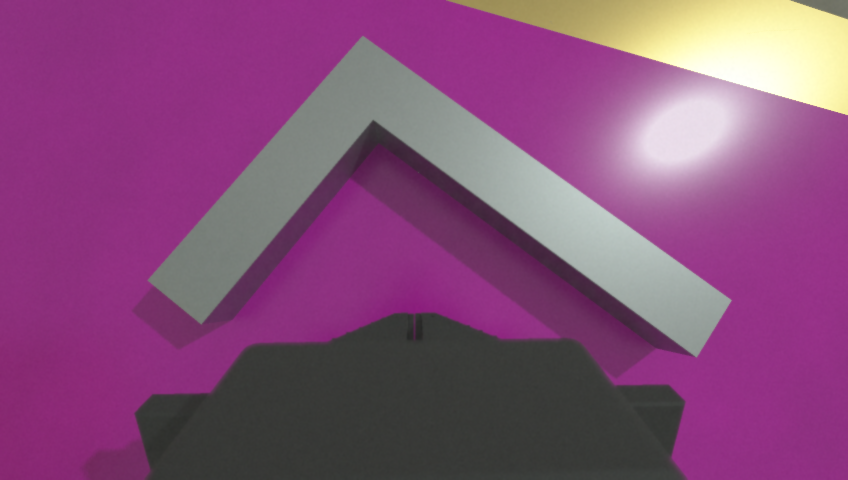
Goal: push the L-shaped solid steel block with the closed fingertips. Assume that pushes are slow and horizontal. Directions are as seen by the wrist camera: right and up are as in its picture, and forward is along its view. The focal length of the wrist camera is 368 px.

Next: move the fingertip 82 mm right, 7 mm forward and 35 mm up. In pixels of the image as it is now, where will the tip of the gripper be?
(655, 222)

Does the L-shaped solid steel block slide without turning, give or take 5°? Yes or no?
No
